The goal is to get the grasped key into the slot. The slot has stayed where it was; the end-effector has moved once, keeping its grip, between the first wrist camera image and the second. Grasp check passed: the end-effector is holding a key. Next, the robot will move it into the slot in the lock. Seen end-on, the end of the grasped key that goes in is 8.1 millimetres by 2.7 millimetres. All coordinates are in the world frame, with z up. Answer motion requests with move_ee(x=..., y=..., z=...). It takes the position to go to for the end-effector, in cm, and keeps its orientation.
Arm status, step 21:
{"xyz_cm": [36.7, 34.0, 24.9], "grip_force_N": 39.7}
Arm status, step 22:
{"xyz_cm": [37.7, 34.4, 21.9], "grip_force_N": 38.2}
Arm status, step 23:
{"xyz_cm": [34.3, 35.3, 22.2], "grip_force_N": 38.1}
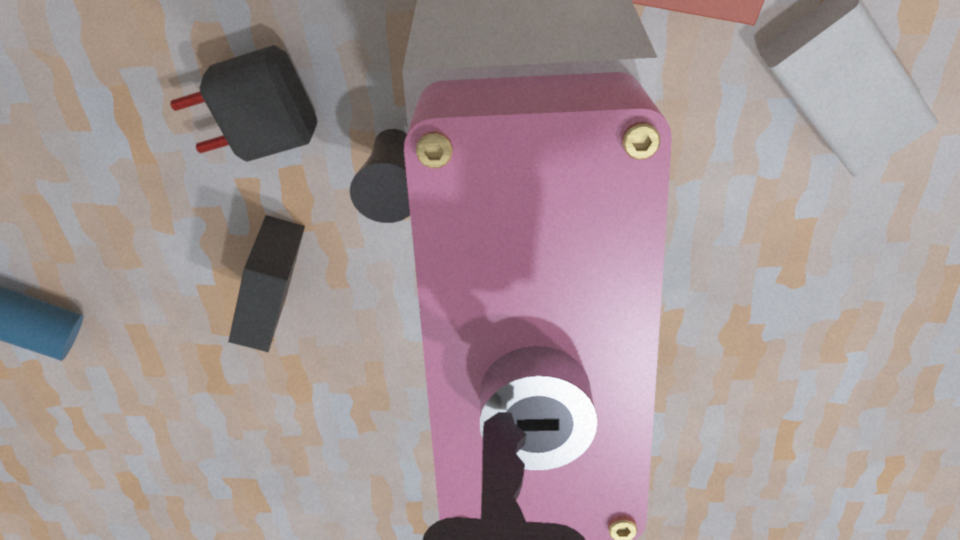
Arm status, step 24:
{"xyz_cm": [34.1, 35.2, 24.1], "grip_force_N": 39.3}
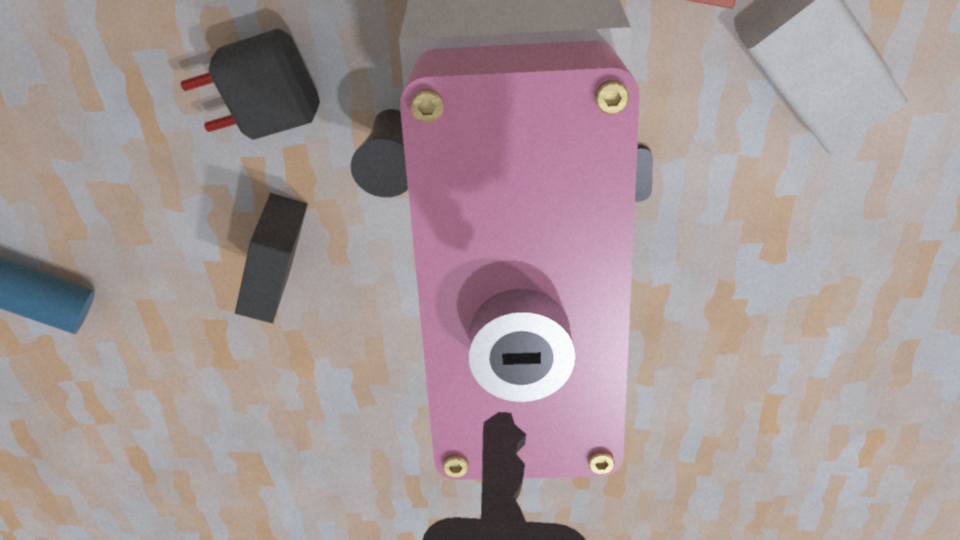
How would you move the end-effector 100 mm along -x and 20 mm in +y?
move_ee(x=24.1, y=37.2, z=24.1)
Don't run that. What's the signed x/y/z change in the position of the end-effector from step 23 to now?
[-0.2, -0.1, 1.9]
